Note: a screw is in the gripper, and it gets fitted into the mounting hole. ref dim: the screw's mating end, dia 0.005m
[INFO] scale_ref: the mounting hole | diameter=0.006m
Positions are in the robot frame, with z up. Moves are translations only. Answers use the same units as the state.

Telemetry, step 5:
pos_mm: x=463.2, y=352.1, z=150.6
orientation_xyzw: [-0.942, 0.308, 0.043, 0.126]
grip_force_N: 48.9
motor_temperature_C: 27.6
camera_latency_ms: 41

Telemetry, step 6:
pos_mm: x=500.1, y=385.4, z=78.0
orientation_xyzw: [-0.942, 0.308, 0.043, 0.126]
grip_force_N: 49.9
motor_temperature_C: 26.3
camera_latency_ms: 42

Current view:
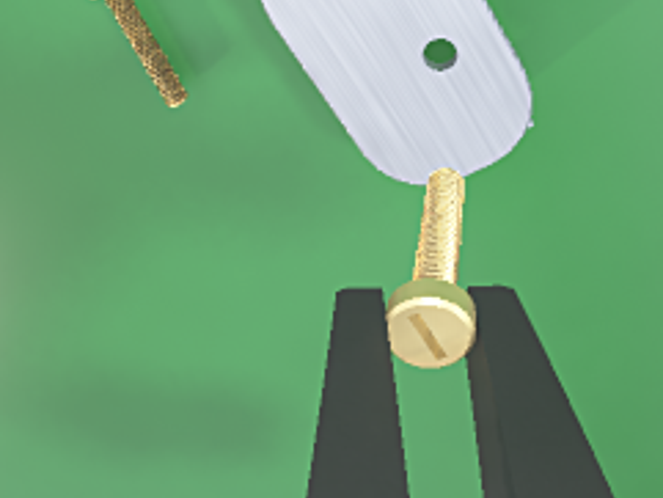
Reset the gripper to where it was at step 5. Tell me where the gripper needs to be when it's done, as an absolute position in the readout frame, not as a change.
x=463.2, y=352.1, z=150.6
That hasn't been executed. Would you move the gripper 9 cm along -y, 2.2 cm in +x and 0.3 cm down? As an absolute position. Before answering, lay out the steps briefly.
Now at x=500.1, y=385.4, z=78.0
Move by x=22.0, y=-90.0, z=-3.0
x: 500.1 + 22.0 = 522.1
y: 385.4 - 90.0 = 295.4
z: 78.0 - 3.0 = 75.0
=> x=522.1, y=295.4, z=75.0
